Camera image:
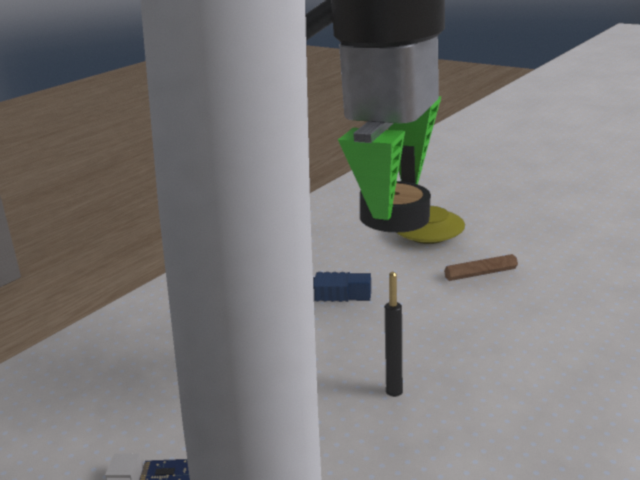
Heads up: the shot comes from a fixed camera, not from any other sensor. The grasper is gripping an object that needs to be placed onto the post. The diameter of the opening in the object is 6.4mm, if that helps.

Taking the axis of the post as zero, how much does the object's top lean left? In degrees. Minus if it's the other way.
-2.3
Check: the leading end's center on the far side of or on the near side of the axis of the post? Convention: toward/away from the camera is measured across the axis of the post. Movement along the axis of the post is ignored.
near side
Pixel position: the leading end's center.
[394, 218]
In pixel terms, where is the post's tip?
[392, 272]
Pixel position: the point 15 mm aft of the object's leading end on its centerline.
[394, 198]
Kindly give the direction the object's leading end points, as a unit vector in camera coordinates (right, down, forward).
[0.01, 0.90, 0.43]
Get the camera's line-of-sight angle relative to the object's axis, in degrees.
66.3°
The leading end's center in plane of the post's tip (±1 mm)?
no
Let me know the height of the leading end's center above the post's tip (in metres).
0.0443 m
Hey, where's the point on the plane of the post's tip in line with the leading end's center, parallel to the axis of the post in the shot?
[394, 275]
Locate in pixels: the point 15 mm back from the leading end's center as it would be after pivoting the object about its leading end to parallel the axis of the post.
[394, 198]
